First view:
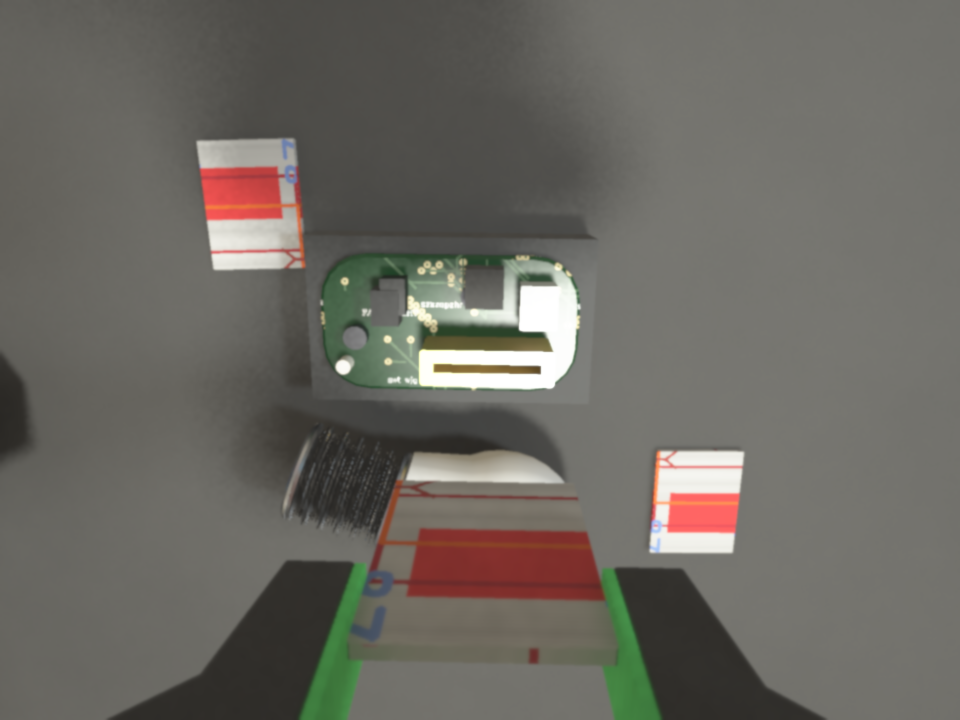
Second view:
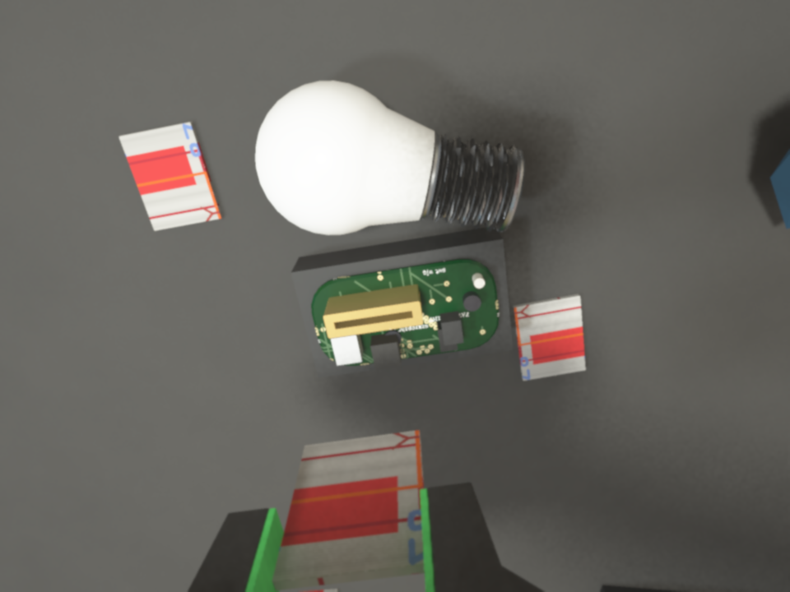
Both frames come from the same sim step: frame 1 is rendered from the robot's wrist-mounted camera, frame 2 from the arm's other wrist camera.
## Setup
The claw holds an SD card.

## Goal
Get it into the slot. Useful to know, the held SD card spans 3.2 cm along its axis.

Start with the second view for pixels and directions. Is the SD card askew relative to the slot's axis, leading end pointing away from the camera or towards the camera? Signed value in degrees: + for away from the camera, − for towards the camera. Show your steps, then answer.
Leading end at [362, 441]
30 mm back along its center line: [351, 566]
If it were straight, that would be at [351, 566]
The difference has a component of 0.0 px towards the camera
At about 4.6 px/mm, that's 0.0 / 4.6 = 0.0 mm
Its tail end leans asin(0.0 / 30) = 0° that way
Answer: 0
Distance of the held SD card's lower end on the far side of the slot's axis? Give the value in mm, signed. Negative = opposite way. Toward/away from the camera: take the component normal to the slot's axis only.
0.0
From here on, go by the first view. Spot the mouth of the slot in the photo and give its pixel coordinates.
[487, 369]
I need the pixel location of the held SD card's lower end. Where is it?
[485, 487]
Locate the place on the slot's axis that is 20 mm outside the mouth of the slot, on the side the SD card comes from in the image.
[486, 398]
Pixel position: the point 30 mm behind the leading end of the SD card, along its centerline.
[482, 639]
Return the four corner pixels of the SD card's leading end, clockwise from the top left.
[397, 479], [573, 482], [572, 496], [397, 493]
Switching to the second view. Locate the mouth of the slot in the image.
[373, 320]
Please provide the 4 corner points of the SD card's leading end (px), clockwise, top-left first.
[304, 444], [419, 429], [420, 437], [307, 452]
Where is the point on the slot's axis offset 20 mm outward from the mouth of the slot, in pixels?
[370, 352]
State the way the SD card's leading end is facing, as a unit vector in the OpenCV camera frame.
[0.00, -0.40, 0.92]
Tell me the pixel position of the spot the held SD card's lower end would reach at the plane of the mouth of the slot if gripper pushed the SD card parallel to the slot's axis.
[373, 320]
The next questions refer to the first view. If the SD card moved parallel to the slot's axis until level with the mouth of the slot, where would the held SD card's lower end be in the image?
[487, 369]
